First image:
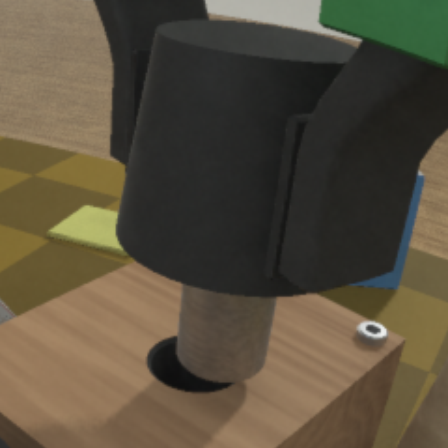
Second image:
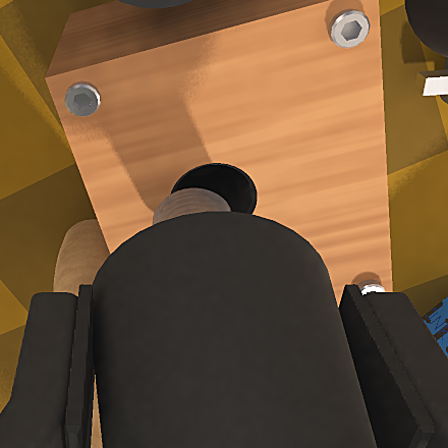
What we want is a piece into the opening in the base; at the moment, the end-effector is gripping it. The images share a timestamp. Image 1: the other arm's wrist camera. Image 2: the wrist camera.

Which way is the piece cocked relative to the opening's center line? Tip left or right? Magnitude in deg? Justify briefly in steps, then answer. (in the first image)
Tip at (220, 356)
50 mm back along its center line: (257, 78)
If it were straight, that would be at (251, 78)
The difference has a component of 6.3 px right
At about 6.95 px/mm, that's 6.3 / 6.95 = 0.9 mm
Its tail end leans asin(0.9 / 50) = 1° that way, so its tip points left
Final answer: Left, 1°

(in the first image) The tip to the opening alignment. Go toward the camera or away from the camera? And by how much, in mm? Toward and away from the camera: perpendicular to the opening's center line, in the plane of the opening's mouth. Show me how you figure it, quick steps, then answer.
The first image: tip at (220, 356), opening at (195, 362)
The second image: tip at (191, 219), opening at (213, 201)
Let g be the gap along the axis, d the offset away from the first image's camera, and s the offset to the right in the first image
s ≈ 4.4 mm
In the first image it looks 1.4 mm out along the axis: 0.81 g + 0.59 d - 0.01 s = 1.4
In the second image it looks -5.0 mm across the axis (right is positive): 0.58 d - 0.82 s = -5.0
Solving: g = 3.5 mm, d = -2.4 mm
Final answer: Away, 2.4 mm

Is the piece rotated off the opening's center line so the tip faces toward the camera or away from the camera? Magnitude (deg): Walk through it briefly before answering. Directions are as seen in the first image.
Tip at (220, 356)
50 mm back along its center line: (257, 78)
If it were straight, that would be at (251, 78)
The difference has a component of 1.1 px away from the camera
At about 1.56 px/mm, that's 1.1 / 1.56 = 0.7 mm
Its tail end leans asin(0.7 / 50) = 1° that way, so its tip points toward the camera
Final answer: Toward, 1°
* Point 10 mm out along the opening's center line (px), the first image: (199, 316)
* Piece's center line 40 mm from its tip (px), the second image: (225, 399)
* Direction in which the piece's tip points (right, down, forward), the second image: [0.00, -0.49, 0.87]
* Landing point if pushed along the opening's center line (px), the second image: (189, 209)
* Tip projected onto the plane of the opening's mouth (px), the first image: (218, 372)

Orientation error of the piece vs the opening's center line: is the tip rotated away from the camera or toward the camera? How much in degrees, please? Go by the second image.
Toward, 1°
